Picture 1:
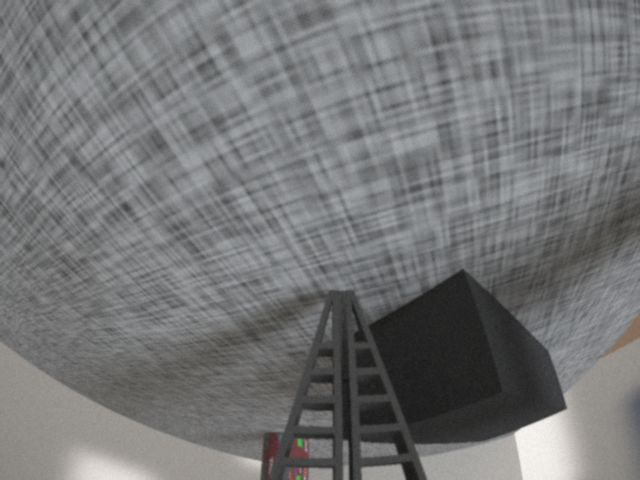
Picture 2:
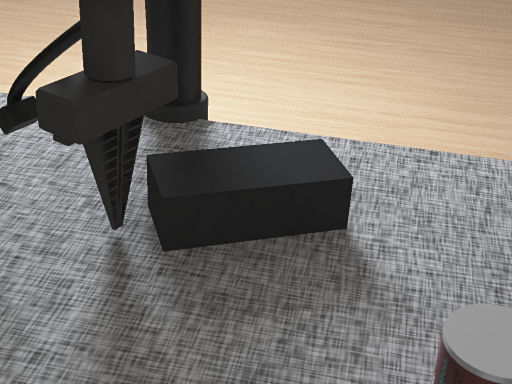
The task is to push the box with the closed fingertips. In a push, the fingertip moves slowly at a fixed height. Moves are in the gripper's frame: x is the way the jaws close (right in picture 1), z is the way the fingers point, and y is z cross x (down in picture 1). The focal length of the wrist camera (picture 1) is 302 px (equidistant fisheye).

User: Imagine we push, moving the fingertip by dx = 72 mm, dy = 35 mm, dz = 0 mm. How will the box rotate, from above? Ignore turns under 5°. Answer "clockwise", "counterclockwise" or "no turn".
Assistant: clockwise

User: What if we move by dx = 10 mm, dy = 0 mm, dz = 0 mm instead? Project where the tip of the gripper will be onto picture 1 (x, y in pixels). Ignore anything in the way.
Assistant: (363, 293)

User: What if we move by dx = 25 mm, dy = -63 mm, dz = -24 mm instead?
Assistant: (451, 220)

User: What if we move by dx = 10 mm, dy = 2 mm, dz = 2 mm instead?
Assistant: (362, 292)
